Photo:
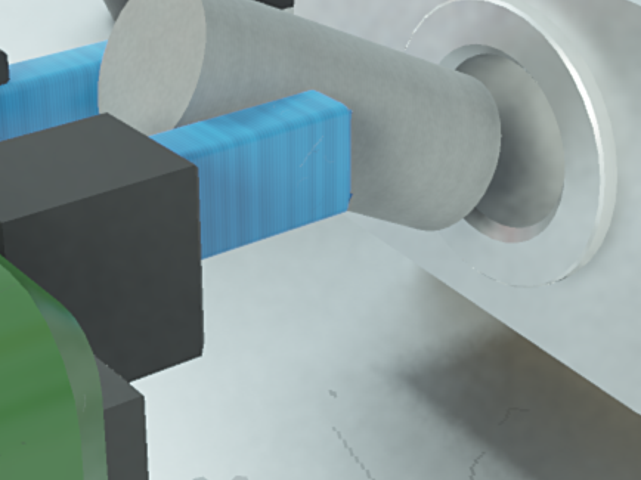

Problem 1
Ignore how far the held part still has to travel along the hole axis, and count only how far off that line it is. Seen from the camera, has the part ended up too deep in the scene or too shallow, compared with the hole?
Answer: Too deep

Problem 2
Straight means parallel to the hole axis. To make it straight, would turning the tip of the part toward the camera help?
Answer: Yes

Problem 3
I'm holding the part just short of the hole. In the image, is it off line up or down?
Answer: up

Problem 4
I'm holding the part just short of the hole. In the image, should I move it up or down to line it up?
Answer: down

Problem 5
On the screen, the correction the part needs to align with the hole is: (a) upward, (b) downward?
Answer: (b) downward

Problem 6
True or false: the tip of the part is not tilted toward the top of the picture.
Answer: True

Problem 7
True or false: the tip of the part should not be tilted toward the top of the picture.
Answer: False

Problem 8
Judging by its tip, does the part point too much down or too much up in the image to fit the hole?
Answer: down
